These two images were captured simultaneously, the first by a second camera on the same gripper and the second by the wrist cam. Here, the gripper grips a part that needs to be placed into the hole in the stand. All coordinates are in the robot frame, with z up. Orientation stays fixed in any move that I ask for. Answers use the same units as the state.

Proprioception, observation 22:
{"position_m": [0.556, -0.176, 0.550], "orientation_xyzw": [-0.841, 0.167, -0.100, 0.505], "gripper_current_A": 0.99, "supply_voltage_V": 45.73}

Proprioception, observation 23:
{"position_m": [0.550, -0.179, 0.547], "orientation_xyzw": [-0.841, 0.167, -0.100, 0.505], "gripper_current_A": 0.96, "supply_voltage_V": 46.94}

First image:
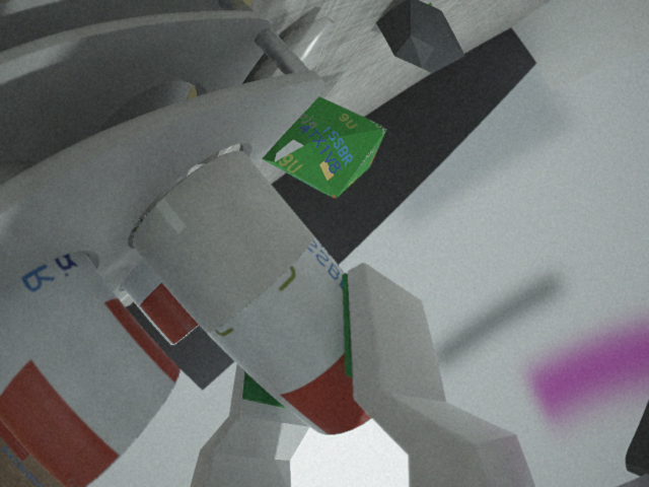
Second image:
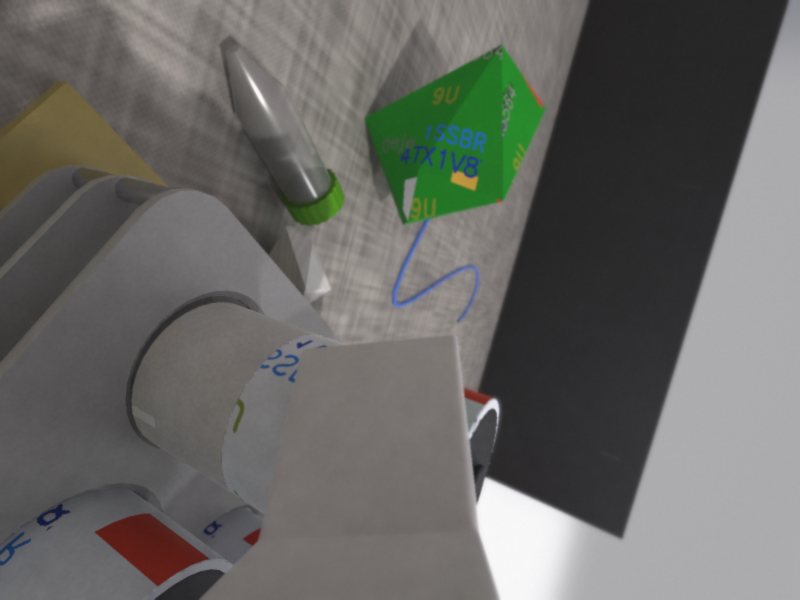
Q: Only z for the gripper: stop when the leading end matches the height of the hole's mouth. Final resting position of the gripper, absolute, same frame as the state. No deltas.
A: [0.550, -0.179, 0.547]
